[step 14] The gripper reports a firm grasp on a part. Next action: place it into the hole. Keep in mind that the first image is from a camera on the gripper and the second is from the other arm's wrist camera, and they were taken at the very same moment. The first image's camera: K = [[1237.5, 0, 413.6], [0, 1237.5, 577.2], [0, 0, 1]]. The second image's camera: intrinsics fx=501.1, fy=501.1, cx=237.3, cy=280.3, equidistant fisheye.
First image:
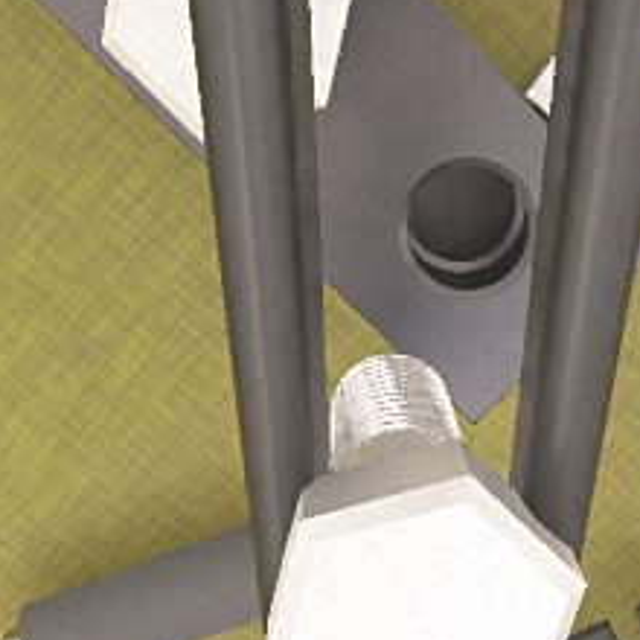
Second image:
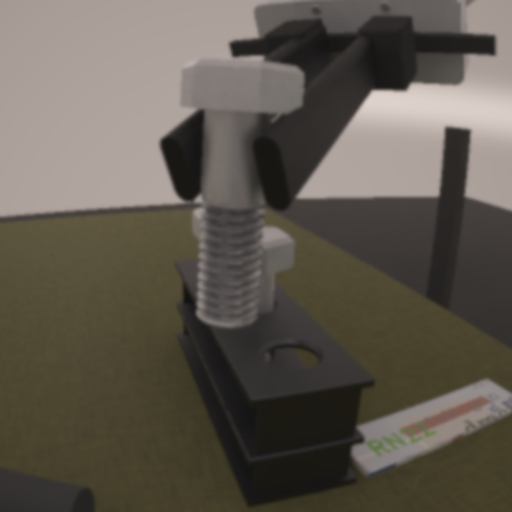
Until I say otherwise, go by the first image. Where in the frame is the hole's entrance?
(468, 230)
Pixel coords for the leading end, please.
(391, 410)
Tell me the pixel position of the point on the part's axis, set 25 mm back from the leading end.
(399, 463)
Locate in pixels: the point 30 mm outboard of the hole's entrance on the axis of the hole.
(480, 266)
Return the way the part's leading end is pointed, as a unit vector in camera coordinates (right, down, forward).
[-0.06, -0.43, 0.90]
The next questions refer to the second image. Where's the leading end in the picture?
(227, 315)
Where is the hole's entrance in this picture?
(291, 353)
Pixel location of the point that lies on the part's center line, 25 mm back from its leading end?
(231, 241)
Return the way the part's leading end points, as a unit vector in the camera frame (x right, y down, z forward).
[-0.06, 0.93, 0.36]
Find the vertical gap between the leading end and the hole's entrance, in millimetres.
21.4
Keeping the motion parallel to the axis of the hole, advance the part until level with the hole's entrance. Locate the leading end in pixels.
(226, 373)
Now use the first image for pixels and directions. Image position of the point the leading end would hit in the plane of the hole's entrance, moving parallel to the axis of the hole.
(391, 373)
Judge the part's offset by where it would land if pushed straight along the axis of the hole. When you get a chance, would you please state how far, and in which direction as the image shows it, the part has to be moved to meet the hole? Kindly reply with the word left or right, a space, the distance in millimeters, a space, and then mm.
right 13.4 mm
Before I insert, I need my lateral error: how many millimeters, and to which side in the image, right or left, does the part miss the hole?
13.4 mm, left
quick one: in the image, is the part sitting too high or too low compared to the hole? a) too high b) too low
b
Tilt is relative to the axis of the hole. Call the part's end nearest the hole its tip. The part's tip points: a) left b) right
a
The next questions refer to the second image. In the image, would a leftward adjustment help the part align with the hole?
No
